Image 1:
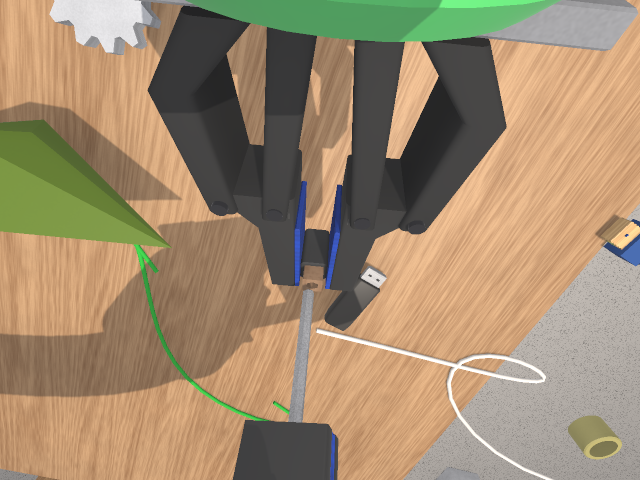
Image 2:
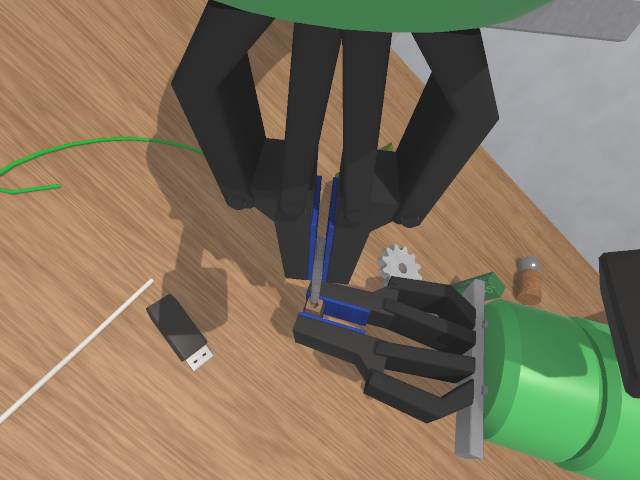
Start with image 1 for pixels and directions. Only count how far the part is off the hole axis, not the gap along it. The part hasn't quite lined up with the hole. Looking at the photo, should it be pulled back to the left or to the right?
It should be pulled back to the right.
